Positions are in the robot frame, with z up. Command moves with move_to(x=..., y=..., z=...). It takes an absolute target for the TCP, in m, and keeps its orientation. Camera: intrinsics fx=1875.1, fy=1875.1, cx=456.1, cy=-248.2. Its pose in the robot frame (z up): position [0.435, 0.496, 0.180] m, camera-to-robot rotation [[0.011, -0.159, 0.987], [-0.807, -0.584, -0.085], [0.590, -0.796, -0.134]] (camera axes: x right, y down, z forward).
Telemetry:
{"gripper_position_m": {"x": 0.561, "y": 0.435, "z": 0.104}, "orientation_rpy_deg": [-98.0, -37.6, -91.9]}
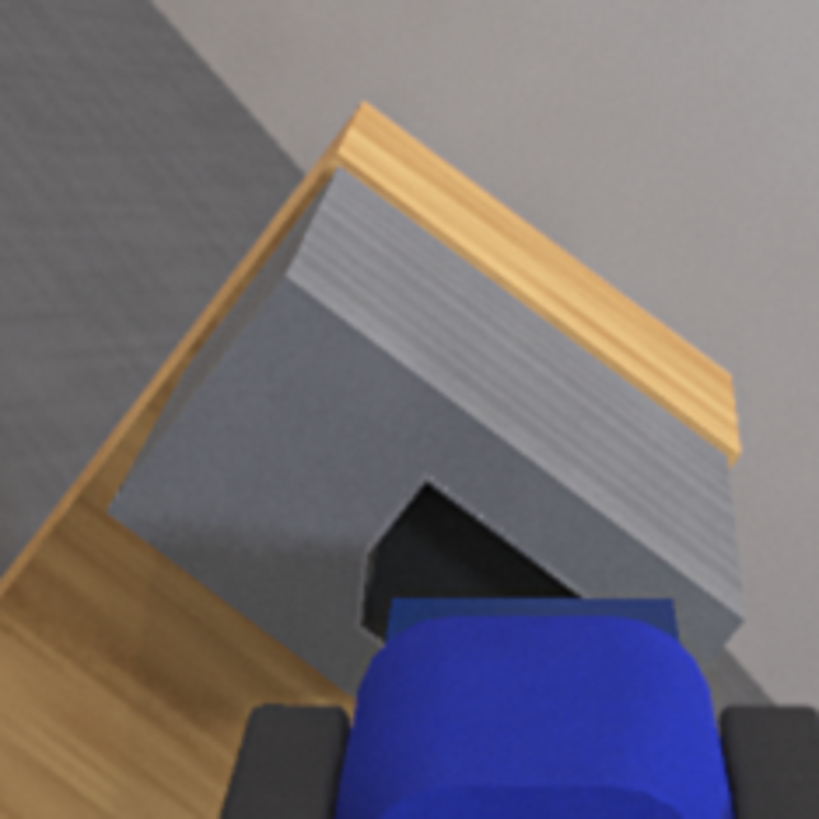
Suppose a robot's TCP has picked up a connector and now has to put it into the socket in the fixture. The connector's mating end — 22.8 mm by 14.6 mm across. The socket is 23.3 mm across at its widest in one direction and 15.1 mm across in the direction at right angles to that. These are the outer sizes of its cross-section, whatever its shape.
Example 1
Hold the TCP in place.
move_to(x=0.561, y=0.435, z=0.104)

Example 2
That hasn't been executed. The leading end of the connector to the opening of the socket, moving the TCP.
move_to(x=0.578, y=0.435, z=0.097)
